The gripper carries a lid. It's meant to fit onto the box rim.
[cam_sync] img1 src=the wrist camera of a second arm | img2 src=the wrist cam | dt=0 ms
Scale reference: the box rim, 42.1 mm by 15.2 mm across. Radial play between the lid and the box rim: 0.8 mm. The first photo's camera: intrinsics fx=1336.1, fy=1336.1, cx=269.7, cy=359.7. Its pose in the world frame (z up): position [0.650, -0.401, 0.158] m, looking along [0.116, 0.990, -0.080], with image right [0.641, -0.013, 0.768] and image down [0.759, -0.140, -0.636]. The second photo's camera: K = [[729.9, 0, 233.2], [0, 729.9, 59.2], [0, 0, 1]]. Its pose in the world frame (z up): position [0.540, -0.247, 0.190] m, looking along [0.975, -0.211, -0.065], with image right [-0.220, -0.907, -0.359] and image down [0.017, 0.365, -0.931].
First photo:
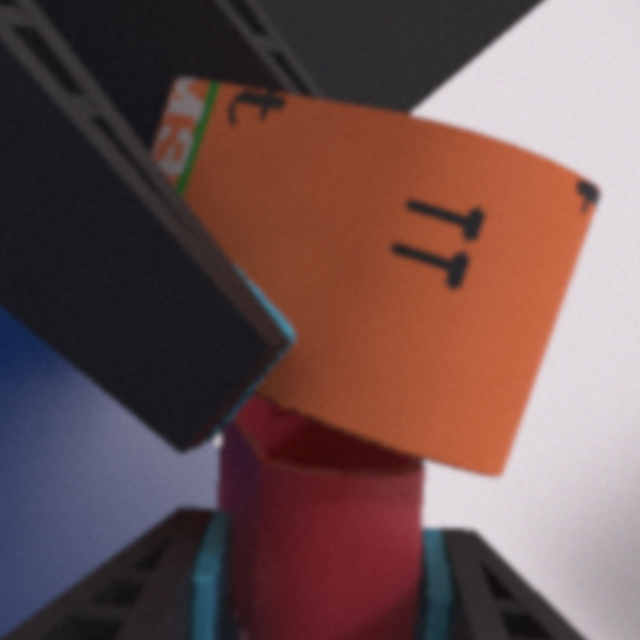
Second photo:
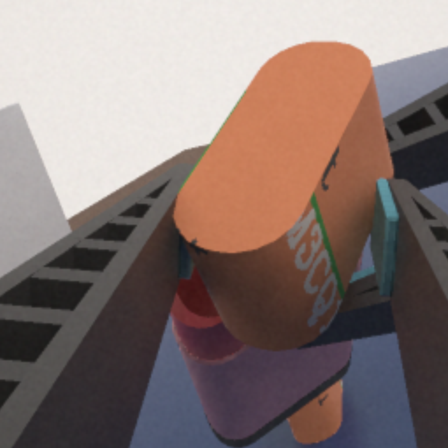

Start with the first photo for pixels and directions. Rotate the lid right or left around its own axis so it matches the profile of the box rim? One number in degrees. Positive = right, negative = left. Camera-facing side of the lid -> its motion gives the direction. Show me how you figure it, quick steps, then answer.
Across its leading end, its midline runs from (198, 371) to (356, 414)
Matched to the box rim, that would run from (175, 359) to (385, 427)
So it's rolled about 32° right
Final answer: -32

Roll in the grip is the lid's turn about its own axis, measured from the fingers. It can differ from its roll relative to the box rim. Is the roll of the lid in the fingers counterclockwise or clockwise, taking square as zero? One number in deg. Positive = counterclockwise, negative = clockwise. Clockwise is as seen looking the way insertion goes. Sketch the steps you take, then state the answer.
Across its leading end, its midline runs from (198, 371) to (356, 414)
Square in the fingers, that would run from (231, 384) to (325, 402)
So it's rolled about 22° clockwise
Final answer: -22

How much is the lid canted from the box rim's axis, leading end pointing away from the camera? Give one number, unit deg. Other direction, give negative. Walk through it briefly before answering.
If it were straight, the lid would be seen about 81° from end-on
It's seen about 86° from end-on
Its tail end leans 86 - 81 = 5° farther from the camera, so its leading end points closer to the camera
Final answer: -5

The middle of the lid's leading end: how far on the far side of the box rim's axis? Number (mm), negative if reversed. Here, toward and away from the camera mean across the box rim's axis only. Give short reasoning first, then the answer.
The first photo: leading end at (282, 393), box rim at (313, 429)
The second photo: leading end at (311, 232), box rim at (265, 246)
Let g be the gap along the axis, d the offset away from the first photo's camera, and s the offset to the right in the first photo
s ≈ -3.2 mm
In the first photo it looks 3.1 mm out along the axis: 0.98 g + 0.19 d = 3.1
In the second photo it looks 8.6 mm across the axis (right is positive): -0.95 d - 0.31 s = 8.6
Solving: g = 4.7 mm, d = -8.0 mm
Final answer: -8.0

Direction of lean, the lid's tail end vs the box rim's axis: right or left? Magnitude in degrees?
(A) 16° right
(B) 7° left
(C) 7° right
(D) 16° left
A

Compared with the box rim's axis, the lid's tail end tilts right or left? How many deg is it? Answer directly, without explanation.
16° right
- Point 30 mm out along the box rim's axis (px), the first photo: (329, 127)
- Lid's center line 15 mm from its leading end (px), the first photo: (333, 242)
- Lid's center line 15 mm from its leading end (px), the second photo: (292, 176)
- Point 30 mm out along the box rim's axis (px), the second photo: (255, 160)
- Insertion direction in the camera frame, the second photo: [0.08, 0.64, 0.76]
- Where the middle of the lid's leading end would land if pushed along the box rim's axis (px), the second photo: (311, 243)
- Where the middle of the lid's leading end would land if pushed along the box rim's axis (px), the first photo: (279, 443)
